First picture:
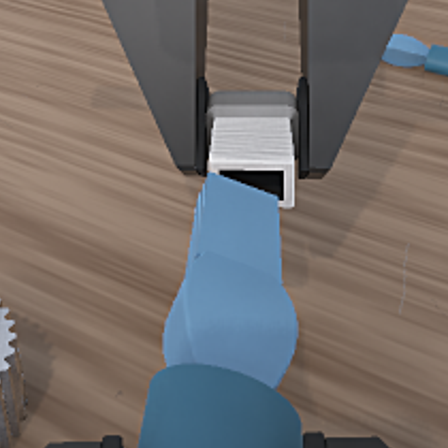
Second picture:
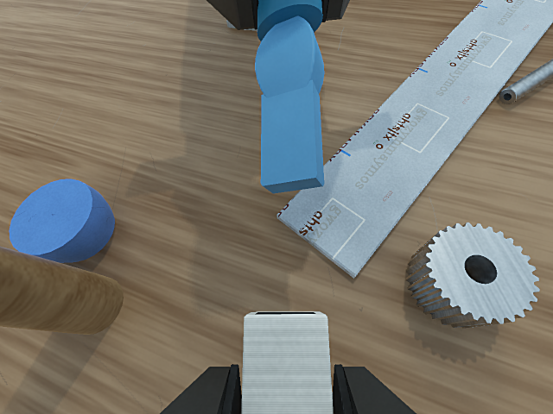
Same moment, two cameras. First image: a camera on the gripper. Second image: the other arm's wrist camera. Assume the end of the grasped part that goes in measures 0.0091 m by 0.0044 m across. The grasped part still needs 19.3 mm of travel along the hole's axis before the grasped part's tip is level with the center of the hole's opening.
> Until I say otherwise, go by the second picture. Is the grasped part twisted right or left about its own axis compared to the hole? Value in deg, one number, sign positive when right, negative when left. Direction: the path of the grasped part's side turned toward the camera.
-22
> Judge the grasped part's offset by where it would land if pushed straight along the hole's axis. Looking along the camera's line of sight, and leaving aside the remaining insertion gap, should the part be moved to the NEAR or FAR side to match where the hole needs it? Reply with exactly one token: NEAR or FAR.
FAR
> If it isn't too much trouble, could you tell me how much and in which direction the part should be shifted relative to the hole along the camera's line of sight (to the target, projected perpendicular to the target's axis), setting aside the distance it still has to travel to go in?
11 mm away from the camera
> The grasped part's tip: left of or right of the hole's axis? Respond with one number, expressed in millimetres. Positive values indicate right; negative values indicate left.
2
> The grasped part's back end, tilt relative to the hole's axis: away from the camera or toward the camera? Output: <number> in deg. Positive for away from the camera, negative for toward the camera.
-2
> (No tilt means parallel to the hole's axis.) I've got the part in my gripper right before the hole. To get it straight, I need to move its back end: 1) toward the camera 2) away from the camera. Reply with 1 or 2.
2
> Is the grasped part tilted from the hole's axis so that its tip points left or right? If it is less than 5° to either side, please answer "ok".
ok
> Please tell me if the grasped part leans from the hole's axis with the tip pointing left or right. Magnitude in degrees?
0°
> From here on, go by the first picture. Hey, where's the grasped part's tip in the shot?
[237, 197]
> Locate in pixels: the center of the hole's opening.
[251, 185]
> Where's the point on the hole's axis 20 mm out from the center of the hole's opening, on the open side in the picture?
[249, 270]
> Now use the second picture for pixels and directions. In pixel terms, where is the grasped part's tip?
[292, 186]
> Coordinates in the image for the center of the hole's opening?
[285, 313]
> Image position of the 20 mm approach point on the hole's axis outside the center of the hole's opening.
[283, 203]
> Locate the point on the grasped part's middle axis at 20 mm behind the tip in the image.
[290, 80]
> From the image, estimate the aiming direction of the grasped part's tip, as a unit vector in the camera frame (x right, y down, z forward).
[0.01, 0.96, -0.27]
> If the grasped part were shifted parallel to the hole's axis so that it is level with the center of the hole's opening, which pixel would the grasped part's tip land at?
[296, 317]
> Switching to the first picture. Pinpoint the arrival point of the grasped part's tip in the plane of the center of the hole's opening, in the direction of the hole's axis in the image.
[241, 125]
